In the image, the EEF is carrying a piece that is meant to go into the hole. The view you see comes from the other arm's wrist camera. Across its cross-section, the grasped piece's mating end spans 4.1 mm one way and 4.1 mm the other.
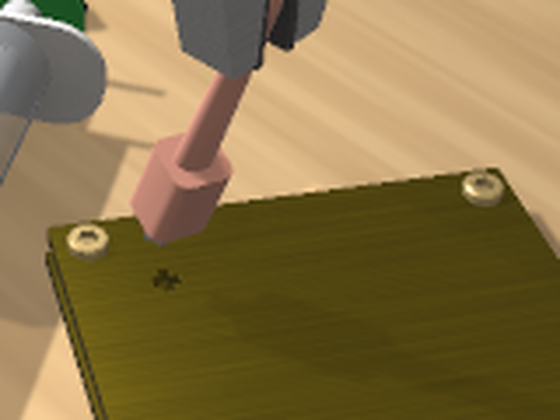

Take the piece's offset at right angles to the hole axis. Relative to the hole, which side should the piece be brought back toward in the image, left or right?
Right
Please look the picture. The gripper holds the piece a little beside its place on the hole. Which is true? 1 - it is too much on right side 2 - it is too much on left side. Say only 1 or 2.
2
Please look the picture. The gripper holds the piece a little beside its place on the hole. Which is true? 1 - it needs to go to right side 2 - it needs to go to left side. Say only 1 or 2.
1
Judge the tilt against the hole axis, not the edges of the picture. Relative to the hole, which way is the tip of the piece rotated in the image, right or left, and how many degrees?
Left, 12 degrees
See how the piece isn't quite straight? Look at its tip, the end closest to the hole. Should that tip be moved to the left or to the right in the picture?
Right
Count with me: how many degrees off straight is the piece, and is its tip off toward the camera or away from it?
7 degrees, away from the camera.
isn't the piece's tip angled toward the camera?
no
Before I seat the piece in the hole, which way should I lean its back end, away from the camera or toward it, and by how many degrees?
Away from the camera, by 7 degrees.
